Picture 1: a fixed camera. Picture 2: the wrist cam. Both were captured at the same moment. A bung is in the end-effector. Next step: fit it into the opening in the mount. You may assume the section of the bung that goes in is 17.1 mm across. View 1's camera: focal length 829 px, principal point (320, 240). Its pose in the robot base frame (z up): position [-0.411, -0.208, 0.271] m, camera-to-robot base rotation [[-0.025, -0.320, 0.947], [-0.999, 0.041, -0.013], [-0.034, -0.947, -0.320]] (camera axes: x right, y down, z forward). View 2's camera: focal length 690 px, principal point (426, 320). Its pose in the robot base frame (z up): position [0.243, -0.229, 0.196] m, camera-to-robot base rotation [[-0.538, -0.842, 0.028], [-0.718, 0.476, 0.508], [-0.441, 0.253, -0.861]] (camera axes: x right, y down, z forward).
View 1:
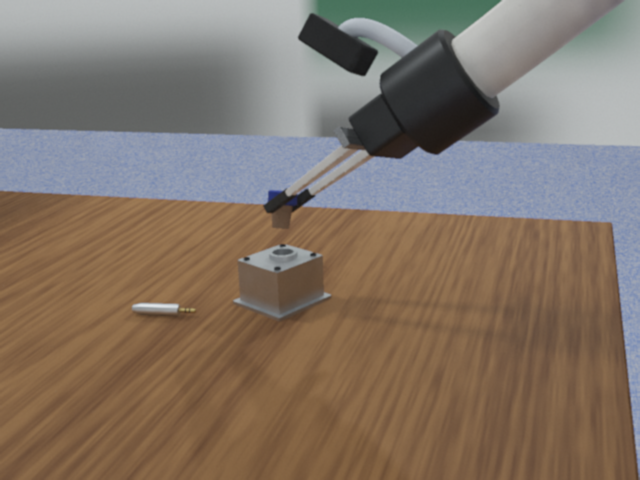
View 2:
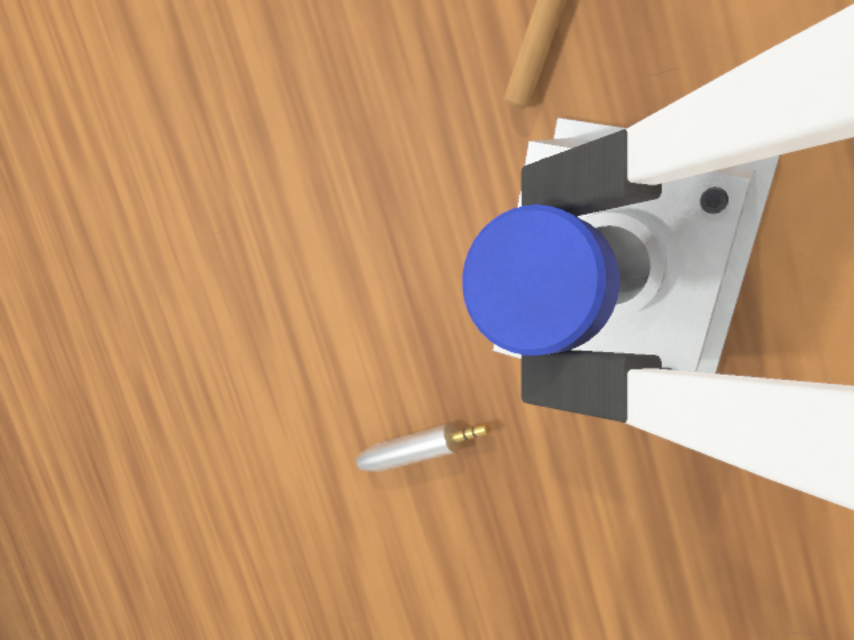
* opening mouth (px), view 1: (283, 251)
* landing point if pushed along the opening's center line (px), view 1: (281, 251)
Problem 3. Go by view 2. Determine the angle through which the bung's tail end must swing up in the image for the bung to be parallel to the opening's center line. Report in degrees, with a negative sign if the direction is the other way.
-14
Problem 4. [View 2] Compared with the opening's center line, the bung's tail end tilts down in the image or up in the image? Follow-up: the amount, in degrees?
14° up
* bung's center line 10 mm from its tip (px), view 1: (281, 215)
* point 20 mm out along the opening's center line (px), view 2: (586, 284)
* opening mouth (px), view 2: (608, 265)
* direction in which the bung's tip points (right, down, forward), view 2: [0.48, 0.00, 0.88]
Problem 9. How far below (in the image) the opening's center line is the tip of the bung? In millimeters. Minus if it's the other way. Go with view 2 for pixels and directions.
0.5
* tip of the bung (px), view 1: (280, 227)
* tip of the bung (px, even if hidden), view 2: (581, 287)
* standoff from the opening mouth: 20.8 mm
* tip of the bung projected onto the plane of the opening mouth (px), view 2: (604, 267)
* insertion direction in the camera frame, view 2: [0.44, -0.25, 0.86]
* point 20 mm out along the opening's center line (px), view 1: (281, 228)
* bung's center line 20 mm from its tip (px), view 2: (549, 283)
